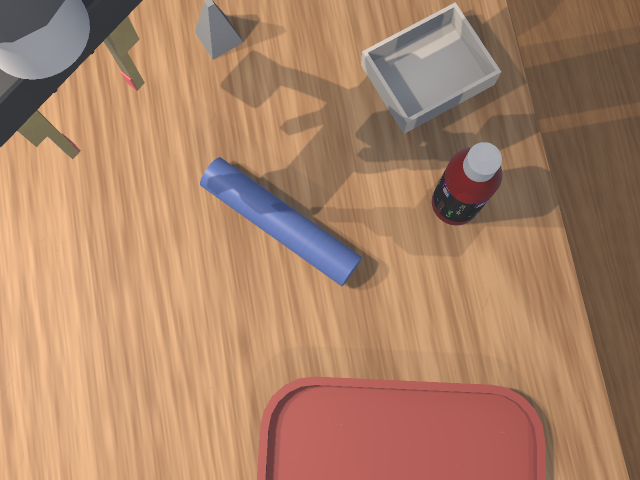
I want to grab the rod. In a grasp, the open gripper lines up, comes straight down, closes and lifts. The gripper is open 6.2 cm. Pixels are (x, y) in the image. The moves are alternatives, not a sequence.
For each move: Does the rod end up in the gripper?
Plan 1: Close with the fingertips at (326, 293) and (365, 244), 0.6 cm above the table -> Yes.
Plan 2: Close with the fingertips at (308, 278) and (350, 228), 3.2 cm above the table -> No.
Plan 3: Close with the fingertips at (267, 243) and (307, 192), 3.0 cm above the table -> No.
